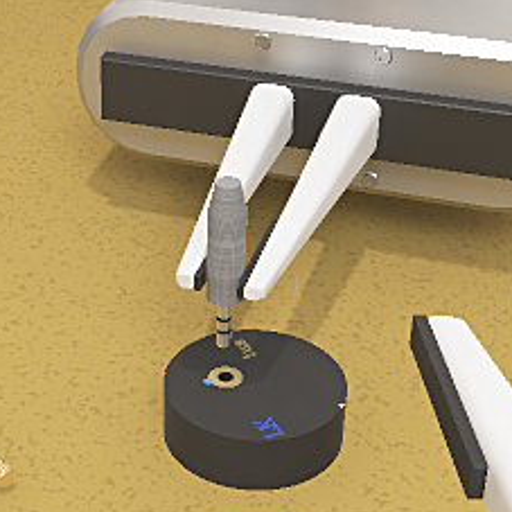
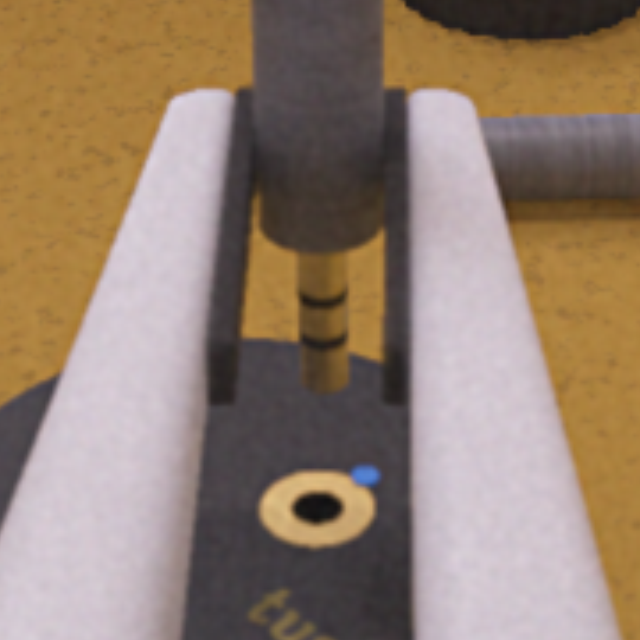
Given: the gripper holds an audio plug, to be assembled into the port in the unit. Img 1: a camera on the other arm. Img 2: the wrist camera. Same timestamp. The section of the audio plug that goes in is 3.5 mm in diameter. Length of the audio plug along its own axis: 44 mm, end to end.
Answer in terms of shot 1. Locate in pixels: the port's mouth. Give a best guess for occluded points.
(225, 377)
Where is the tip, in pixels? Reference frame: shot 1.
(223, 344)
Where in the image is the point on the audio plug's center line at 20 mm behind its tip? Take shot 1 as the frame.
(225, 274)
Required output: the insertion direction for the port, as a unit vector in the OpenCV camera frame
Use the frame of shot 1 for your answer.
[0.01, 0.83, 0.56]
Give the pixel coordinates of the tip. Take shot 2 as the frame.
(324, 384)
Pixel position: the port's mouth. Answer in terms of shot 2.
(317, 508)
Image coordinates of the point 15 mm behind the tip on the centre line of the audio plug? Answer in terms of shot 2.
(321, 207)
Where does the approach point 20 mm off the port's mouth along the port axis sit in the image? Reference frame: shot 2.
(313, 282)
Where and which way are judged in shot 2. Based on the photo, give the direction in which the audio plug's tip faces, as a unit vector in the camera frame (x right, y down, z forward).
[0.00, 0.88, 0.47]
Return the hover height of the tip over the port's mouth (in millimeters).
10.3 mm
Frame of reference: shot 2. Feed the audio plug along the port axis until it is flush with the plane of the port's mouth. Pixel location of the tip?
(326, 497)
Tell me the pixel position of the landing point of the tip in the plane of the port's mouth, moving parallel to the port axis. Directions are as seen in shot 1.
(221, 379)
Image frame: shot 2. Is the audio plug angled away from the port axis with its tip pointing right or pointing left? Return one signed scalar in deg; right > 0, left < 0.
0
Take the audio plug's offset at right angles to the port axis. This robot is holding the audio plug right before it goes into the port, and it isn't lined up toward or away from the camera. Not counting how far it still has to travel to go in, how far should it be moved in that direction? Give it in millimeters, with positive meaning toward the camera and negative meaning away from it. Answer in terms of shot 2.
+1.2 mm
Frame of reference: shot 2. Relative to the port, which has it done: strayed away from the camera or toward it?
away
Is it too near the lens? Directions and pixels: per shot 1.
Yes
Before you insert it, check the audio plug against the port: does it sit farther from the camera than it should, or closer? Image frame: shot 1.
Closer
